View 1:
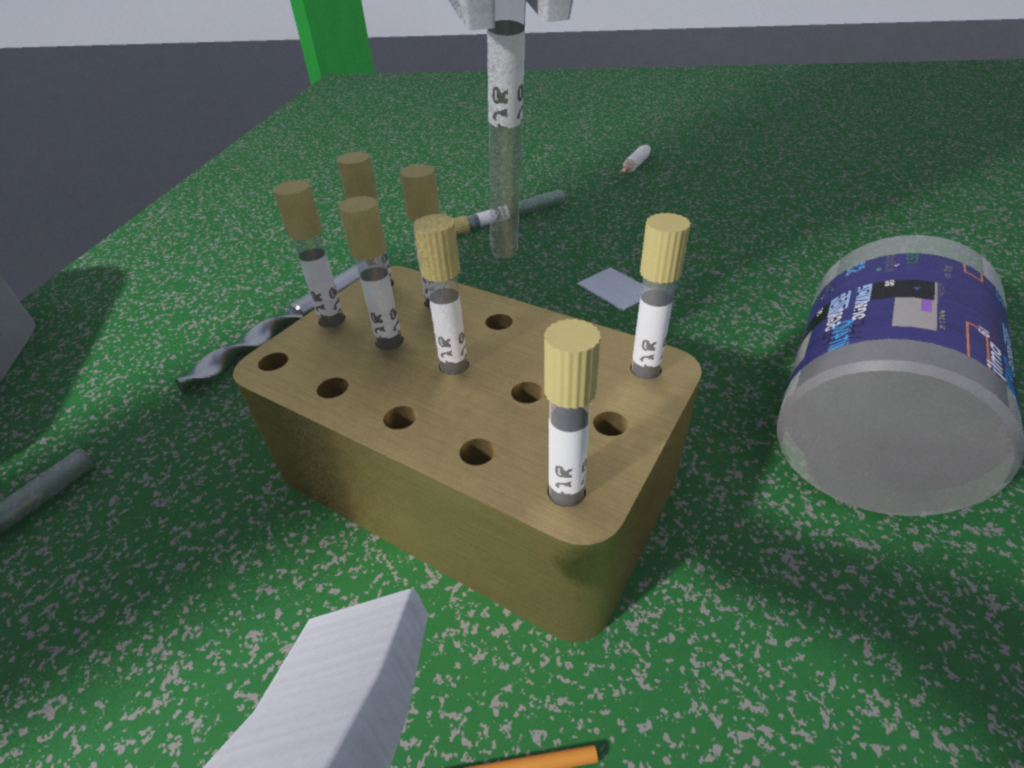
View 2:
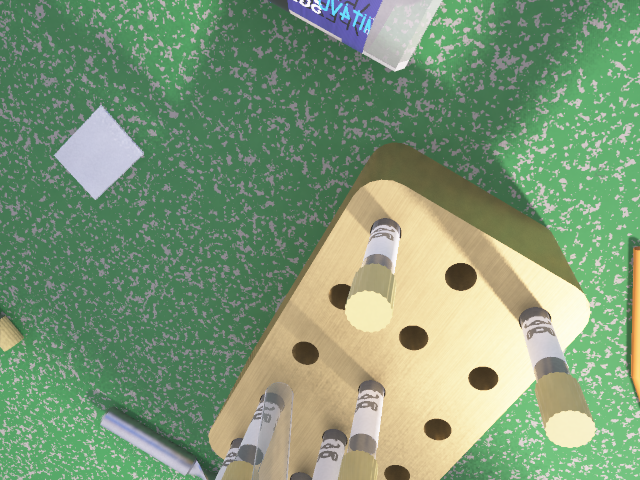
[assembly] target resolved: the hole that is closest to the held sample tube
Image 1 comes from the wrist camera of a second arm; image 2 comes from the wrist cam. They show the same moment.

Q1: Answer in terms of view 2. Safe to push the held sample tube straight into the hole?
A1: Not yet. Swing the held sample tube's back end 9° to the left and 7° away from the viewer, pivoting on its tip. Shift the held sample tube 0.30 cm to the right and 0.20 cm away from the viewer. Then push it straight in.
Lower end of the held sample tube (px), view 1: (504, 250)
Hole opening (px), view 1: (498, 321)
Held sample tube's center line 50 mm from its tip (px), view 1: (505, 78)
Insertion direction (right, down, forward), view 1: [0.04, 0.75, 0.66]
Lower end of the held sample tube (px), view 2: (279, 393)
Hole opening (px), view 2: (305, 353)
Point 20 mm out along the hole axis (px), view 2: (290, 391)
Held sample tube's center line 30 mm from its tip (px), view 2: (270, 469)
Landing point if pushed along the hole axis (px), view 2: (298, 345)
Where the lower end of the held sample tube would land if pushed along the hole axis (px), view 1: (508, 317)
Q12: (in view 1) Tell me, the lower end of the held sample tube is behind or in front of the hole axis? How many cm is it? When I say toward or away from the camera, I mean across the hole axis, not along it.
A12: Behind, 0.19 cm
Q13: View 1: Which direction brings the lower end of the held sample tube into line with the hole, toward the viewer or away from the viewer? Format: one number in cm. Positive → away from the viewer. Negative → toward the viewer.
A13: -0.19
